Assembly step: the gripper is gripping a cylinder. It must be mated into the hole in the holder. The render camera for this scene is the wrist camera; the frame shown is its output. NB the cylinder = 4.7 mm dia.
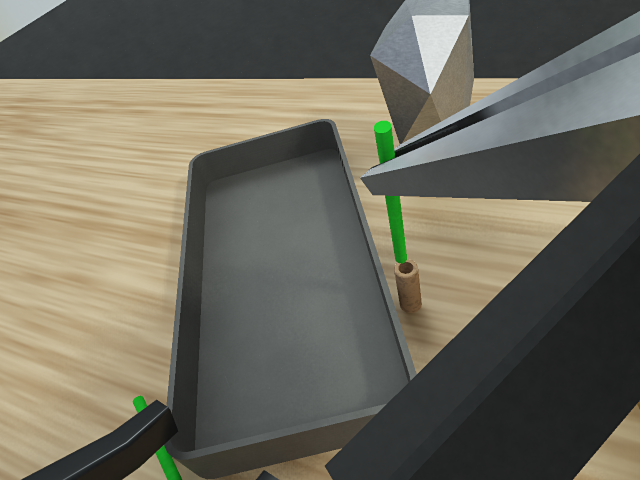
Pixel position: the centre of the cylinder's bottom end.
[401, 258]

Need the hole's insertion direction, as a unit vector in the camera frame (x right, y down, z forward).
[0.22, 0.66, 0.71]

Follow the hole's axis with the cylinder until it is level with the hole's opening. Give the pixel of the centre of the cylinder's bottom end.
[403, 272]

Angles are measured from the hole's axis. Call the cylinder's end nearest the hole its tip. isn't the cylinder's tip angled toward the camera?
no

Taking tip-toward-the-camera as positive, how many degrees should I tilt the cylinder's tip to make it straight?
10 degrees

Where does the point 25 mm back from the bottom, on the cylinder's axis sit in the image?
[396, 222]

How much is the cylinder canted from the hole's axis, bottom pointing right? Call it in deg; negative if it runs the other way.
0

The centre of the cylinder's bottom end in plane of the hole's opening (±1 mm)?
No

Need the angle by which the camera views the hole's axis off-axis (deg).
39 deg

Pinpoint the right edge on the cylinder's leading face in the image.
[407, 257]

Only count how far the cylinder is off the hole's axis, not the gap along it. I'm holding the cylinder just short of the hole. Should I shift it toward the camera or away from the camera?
I should shift it away from the camera.

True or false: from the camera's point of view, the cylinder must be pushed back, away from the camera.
True

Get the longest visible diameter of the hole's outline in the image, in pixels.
15 px

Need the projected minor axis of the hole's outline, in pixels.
12 px

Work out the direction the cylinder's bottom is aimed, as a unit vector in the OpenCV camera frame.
[0.22, 0.53, 0.82]

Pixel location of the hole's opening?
[405, 267]

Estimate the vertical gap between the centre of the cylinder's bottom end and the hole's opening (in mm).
9 mm

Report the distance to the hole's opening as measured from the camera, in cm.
19.0 cm

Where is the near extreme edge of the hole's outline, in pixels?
[406, 273]

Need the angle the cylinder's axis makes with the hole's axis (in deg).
10 deg
